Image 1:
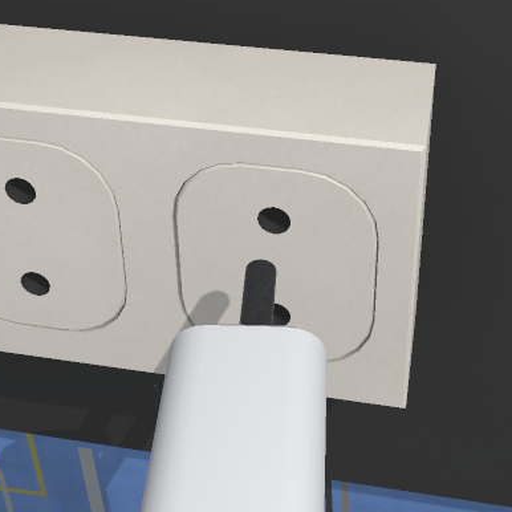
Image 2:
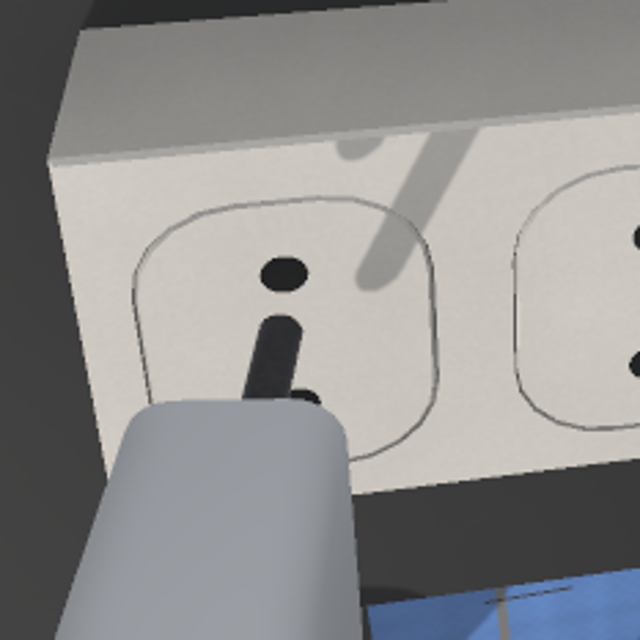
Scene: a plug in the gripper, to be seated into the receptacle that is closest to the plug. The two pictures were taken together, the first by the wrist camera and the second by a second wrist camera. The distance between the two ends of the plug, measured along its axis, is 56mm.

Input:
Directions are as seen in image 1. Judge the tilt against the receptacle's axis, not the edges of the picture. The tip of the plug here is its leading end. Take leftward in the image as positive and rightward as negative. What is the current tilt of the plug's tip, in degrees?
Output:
8°
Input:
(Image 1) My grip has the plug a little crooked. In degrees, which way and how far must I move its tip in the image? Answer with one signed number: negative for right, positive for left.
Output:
-8°
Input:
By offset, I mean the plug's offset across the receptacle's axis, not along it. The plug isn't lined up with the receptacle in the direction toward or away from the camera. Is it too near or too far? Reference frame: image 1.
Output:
Too far
